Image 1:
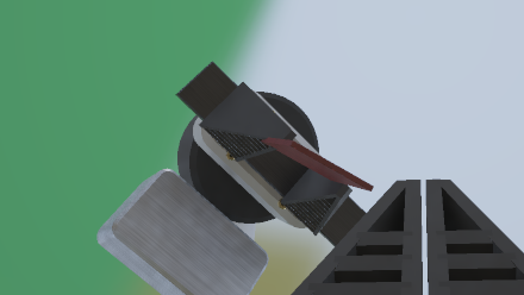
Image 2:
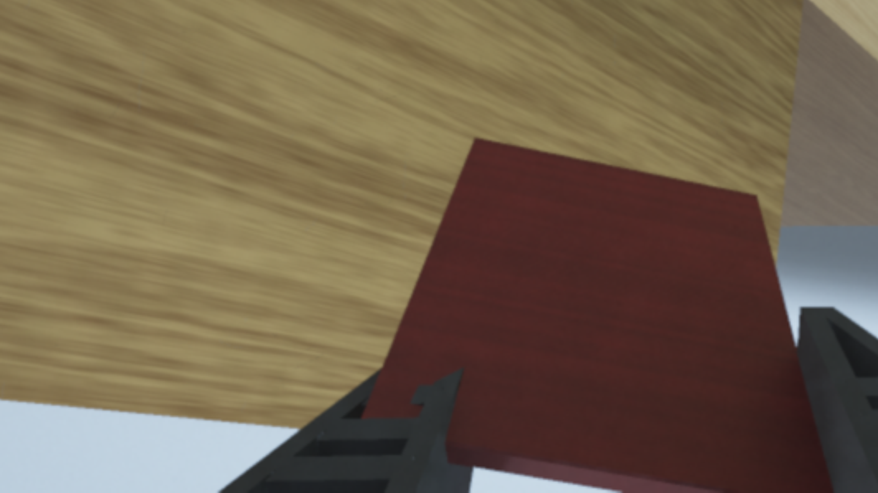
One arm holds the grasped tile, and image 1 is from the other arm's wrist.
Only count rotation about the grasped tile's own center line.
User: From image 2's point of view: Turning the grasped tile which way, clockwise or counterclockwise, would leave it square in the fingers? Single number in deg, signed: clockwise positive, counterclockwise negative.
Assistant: -14.2
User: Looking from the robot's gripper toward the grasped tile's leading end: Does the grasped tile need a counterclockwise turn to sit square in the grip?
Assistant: yes
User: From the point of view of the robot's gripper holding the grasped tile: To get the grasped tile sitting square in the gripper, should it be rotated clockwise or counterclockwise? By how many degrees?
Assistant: 14.2 deg counterclockwise
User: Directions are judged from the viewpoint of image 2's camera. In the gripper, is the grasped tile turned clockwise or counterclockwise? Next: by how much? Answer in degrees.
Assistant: 14.2 deg clockwise
